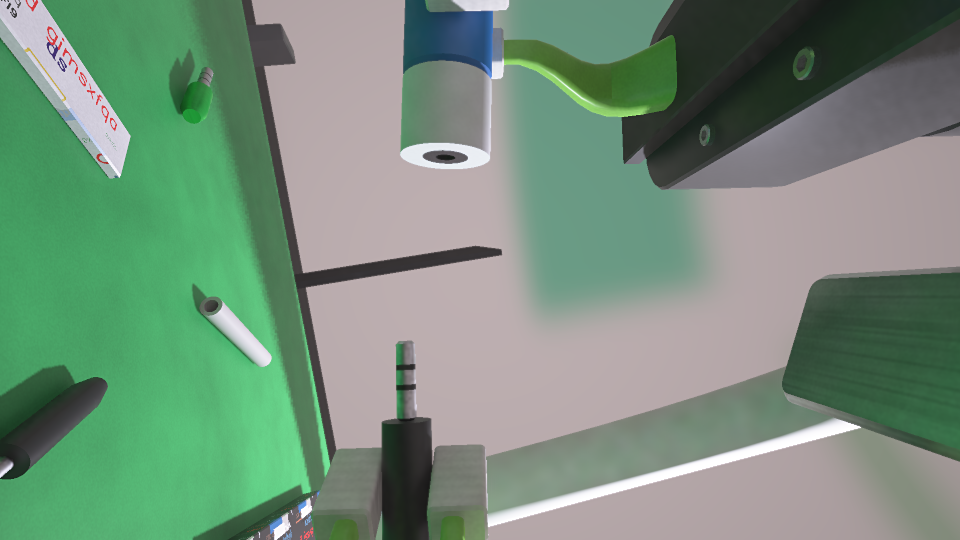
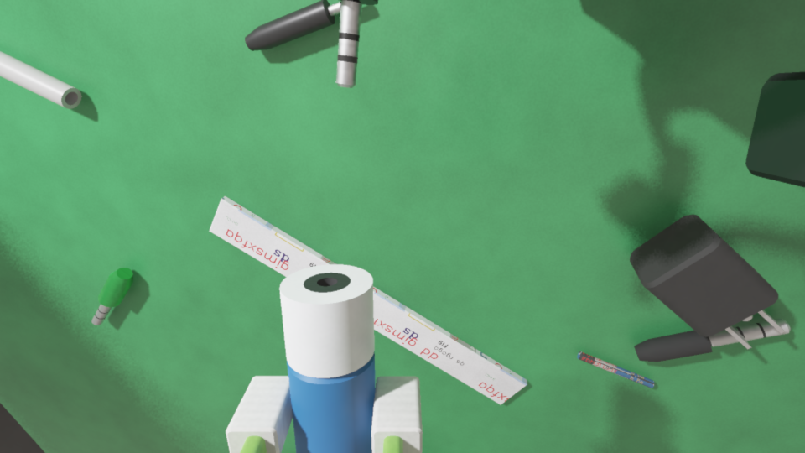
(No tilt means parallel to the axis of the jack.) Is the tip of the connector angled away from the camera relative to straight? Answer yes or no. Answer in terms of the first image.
yes
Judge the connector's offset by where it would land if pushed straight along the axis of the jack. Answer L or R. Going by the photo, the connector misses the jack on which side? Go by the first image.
L
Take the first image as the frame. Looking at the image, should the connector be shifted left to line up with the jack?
No
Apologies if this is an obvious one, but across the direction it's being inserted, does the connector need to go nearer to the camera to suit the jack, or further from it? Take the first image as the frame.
further
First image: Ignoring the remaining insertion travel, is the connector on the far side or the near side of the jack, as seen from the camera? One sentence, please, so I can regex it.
It is on the near side.
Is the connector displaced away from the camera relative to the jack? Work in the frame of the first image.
No
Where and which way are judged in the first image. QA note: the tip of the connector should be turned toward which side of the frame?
Right
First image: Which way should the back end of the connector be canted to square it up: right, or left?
It should be canted left.
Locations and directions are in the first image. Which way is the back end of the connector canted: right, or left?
It's canted right.
